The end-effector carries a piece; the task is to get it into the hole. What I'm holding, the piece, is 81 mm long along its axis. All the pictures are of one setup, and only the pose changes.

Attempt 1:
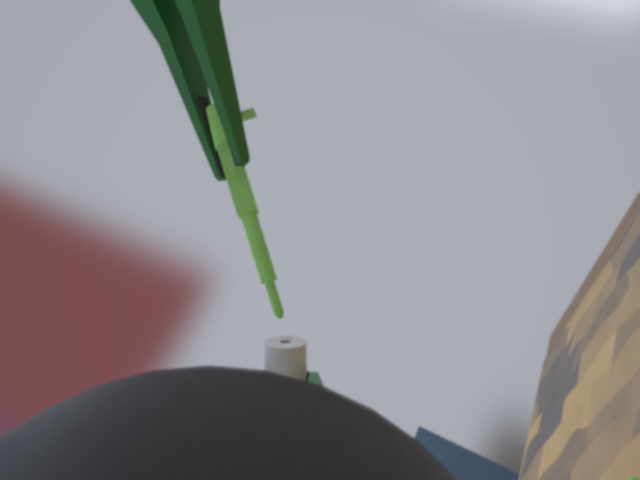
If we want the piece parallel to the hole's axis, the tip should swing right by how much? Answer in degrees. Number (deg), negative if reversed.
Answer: -17
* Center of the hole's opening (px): [285, 341]
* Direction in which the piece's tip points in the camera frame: [0.31, 0.94, -0.16]

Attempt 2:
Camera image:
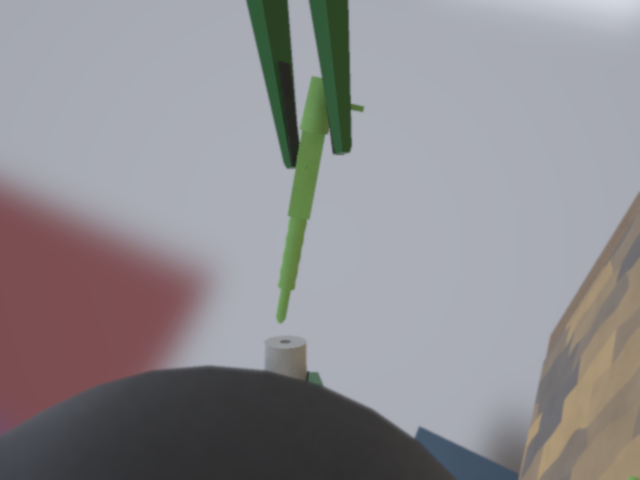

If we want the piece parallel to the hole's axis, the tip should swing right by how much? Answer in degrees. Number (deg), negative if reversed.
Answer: 10
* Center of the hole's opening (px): [285, 341]
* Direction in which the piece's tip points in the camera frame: [-0.18, 0.94, 0.30]

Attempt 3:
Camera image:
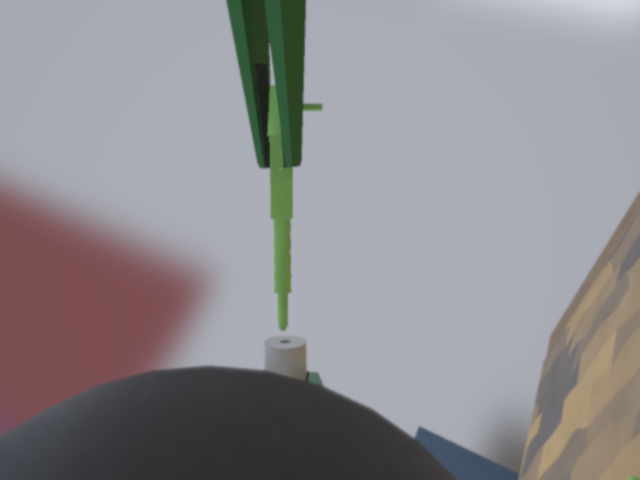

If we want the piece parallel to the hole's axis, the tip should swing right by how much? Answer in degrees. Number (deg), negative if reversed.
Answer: 0
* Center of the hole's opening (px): [285, 341]
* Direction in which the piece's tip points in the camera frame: [0.00, 0.99, 0.12]

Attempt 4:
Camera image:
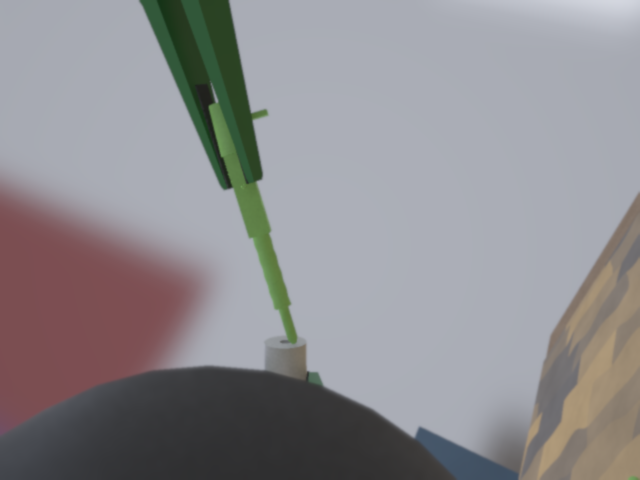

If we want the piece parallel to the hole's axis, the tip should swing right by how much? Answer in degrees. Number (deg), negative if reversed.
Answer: -16
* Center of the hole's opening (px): [285, 341]
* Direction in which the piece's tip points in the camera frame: [0.28, 0.95, 0.17]

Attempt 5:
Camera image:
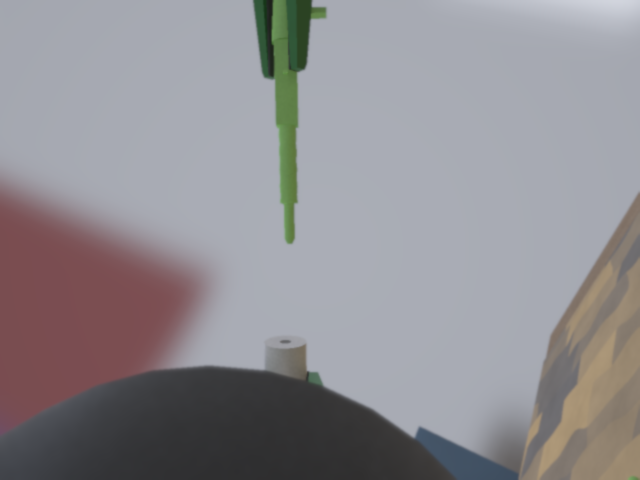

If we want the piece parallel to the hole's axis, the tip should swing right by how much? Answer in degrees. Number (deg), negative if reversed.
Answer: -1
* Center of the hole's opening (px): [285, 341]
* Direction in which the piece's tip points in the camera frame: [0.02, 1.00, 0.05]

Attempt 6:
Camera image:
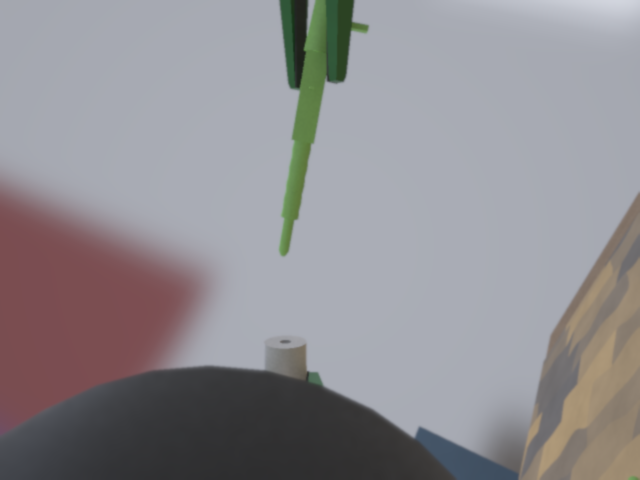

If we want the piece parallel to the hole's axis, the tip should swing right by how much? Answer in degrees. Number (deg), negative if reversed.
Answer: 10
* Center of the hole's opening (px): [285, 341]
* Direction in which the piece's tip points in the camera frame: [-0.18, 0.95, 0.25]

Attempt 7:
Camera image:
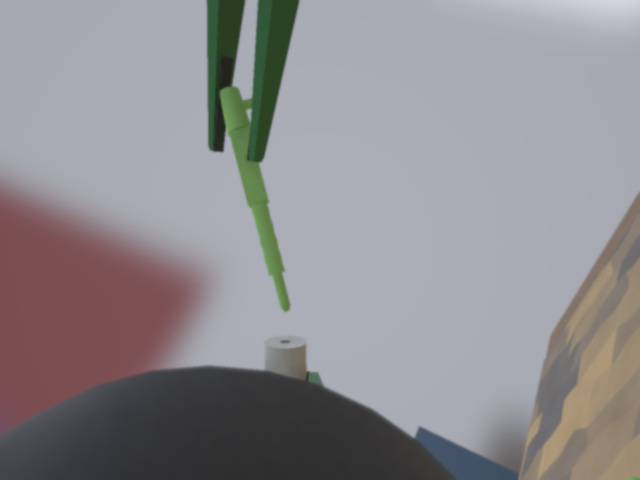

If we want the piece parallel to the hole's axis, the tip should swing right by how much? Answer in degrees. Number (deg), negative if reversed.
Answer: -14
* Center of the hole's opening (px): [285, 341]
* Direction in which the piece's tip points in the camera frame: [0.26, 0.96, -0.13]

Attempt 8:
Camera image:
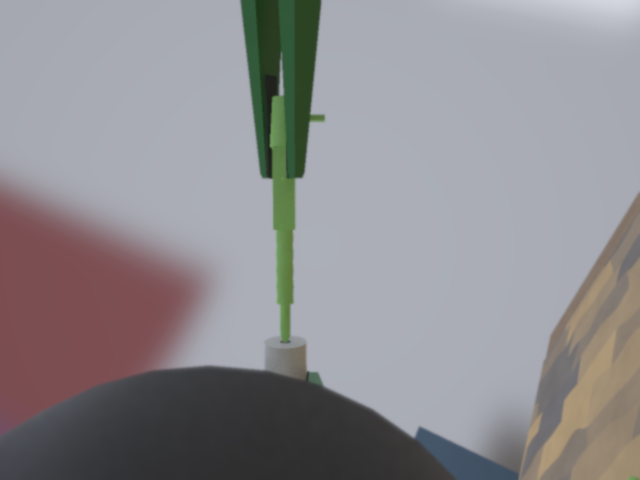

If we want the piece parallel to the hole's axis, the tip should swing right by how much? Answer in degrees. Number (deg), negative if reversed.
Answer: 0
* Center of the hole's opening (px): [285, 341]
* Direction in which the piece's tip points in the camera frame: [0.00, 0.99, 0.12]
